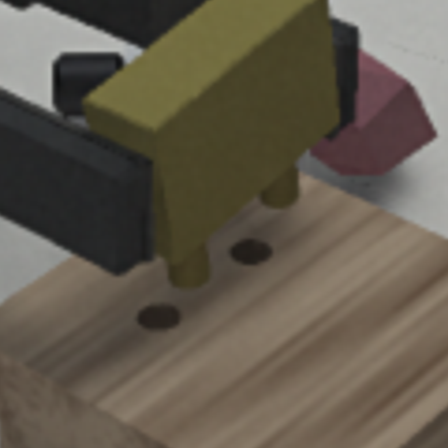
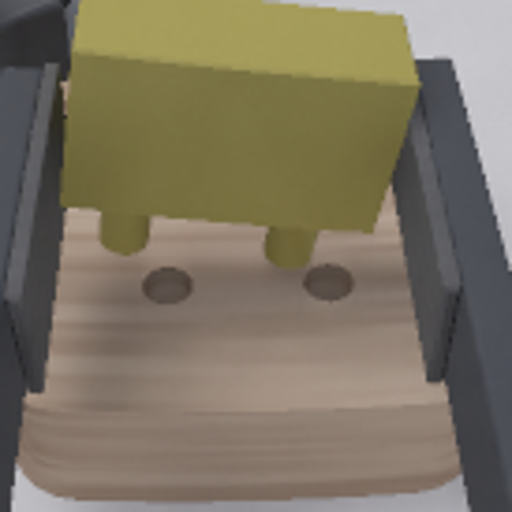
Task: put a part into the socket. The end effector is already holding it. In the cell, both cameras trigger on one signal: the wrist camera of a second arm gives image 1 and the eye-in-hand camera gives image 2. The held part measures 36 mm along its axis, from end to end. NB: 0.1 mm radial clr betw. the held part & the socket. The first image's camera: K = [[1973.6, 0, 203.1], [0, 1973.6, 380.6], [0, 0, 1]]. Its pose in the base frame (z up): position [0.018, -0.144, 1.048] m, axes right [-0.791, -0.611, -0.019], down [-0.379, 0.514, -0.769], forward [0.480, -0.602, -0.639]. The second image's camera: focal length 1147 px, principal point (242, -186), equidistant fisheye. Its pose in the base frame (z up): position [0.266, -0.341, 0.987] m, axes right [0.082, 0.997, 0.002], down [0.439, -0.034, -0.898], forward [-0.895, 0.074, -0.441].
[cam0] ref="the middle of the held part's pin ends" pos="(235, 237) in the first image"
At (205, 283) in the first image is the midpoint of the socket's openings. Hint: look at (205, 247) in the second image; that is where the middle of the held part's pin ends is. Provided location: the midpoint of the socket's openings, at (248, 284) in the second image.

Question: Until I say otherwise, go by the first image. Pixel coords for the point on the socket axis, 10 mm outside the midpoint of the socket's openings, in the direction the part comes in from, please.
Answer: (204, 229)
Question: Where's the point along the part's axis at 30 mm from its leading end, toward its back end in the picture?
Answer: (212, 77)
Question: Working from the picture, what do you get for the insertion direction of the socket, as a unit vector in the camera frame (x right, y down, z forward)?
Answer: [0.02, 0.77, 0.64]
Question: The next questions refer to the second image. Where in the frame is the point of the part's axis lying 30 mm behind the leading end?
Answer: (239, 74)
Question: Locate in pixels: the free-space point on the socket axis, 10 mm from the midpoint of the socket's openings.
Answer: (248, 235)
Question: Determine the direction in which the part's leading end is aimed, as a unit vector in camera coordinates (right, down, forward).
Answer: [-0.15, 0.89, 0.44]
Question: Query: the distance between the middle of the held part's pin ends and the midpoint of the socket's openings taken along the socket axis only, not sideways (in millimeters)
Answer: 6.2 mm
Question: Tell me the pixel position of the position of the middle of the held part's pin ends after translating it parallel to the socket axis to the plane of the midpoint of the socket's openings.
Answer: (206, 277)
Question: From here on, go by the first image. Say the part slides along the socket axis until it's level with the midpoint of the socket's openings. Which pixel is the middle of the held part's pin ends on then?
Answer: (236, 270)
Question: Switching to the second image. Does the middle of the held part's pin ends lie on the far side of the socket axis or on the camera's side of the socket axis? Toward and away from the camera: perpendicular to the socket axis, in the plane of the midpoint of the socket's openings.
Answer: far side
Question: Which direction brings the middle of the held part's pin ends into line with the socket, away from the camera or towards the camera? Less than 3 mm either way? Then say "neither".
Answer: neither
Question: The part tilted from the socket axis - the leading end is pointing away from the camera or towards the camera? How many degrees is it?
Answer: away, 0.5 deg
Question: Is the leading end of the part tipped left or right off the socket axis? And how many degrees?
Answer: left, 8.4 deg
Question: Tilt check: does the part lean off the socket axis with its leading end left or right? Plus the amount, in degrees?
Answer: left, 8.4 deg
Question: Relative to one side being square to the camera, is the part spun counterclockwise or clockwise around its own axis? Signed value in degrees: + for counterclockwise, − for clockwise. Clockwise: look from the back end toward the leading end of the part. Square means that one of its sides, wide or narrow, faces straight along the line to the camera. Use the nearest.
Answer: +8.2
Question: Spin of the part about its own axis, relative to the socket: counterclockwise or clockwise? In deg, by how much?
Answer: 0.0 deg
